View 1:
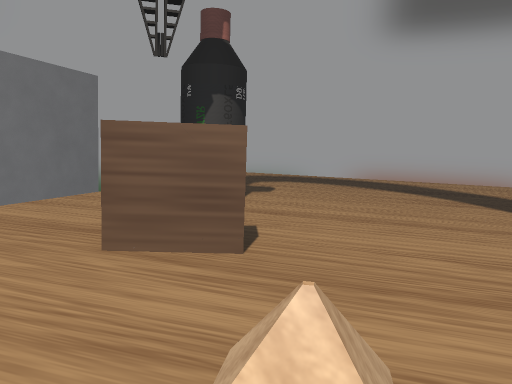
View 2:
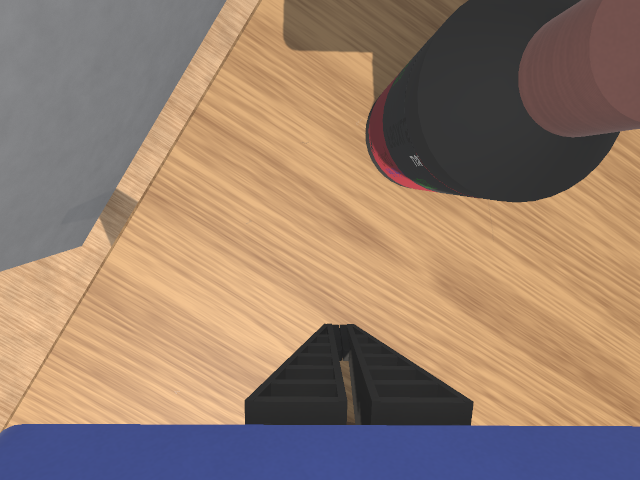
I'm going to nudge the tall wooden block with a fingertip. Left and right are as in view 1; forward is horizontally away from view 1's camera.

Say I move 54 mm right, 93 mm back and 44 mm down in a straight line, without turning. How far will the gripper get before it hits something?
All the way
